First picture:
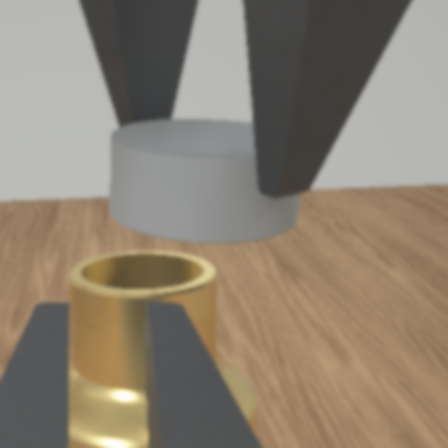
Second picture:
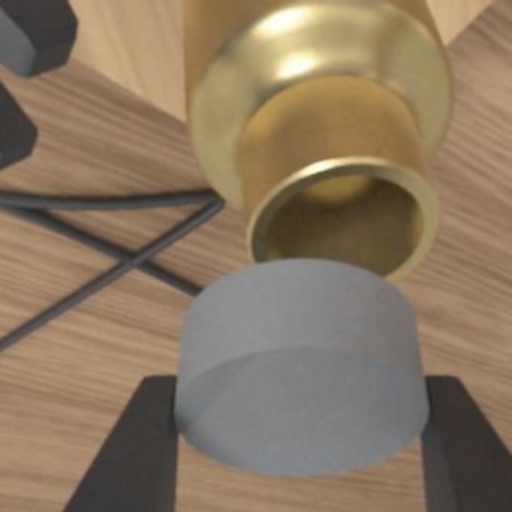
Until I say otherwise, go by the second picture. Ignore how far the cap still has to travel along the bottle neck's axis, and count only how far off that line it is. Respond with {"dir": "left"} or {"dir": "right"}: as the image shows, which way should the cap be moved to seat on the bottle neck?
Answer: {"dir": "right"}
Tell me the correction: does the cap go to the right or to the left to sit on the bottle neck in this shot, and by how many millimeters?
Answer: To the right, 8.4 millimeters
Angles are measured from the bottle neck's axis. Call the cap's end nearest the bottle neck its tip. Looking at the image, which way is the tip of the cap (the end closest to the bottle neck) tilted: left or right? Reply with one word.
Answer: right
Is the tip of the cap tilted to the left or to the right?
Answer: The tip is tilted to the right.
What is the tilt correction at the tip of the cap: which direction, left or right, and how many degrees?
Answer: Left, 5°
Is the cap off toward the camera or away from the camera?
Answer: away from the camera
